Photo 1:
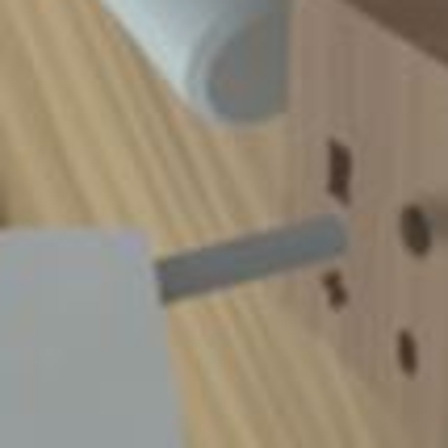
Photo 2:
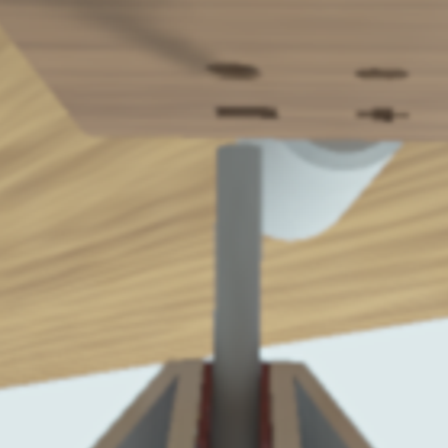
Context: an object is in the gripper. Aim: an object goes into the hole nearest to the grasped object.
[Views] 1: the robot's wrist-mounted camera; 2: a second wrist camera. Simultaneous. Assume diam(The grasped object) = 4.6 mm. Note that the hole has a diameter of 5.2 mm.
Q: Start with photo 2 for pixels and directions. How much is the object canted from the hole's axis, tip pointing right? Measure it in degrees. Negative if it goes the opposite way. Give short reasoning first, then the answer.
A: Tip at (239, 148)
20 mm back along its center line: (236, 353)
If it were straight, that would be at (230, 353)
The difference has a component of 6.1 px right
At about 10.51 px/mm, that's 6.1 / 10.51 = 0.6 mm
Its back end leans asin(0.6 / 20) = 2° that way, so its tip points left
Answer: -2
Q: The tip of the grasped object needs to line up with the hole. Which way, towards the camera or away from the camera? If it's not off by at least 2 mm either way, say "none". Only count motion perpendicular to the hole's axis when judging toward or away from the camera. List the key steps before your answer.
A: Photo 2: tip at (239, 148), hole at (231, 72)
Photo 1: tip at (336, 235), hole at (414, 231)
Let g be the gap along the axis, d the offset away from photo 2's camera, and s the offset to the right in photo 2
s ≈ 1.1 mm
In photo 2 it looks 7.3 mm out along the axis: 0.96 g + 0.29 d = 7.3
In photo 1 it looks -1.6 mm across the axis (down is positive): -0.65 d + 0.76 s = -1.6
Solving: g = 6.5 mm, d = 3.7 mm
Answer: Towards
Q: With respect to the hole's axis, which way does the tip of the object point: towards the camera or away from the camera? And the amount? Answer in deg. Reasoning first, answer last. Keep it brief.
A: If it were straight, the object would be seen about 76° from end-on
It's seen about 77° from end-on
Its back end leans 77 - 76 = 1° away from the camera, so its tip points towards the camera
Answer: 1° towards
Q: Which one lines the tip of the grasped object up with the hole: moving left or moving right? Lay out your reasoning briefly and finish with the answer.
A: Tip at (239, 148), hole at (231, 72)
Gap along the axis ≈ 6.5 mm
Pushed straight in, it lands at (242, 84)
Its miss has a component of 11.6 px right
Scale that way ≈ 10.32 px/mm
Offset = 11.6 / 10.32 = 1.1 mm
Answer: Left
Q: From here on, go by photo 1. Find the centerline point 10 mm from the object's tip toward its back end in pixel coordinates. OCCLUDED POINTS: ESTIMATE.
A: (246, 259)
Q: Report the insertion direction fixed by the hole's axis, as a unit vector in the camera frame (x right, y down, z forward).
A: [0.92, -0.21, 0.33]
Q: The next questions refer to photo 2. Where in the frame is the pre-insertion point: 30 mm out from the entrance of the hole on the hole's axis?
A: (217, 385)
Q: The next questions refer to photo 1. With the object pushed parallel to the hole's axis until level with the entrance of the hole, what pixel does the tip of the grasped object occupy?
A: (392, 221)
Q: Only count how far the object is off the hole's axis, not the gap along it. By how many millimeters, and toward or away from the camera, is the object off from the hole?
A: 3.6 mm away from the camera.
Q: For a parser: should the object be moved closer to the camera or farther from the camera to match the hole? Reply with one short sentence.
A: It should be moved closer to the camera.
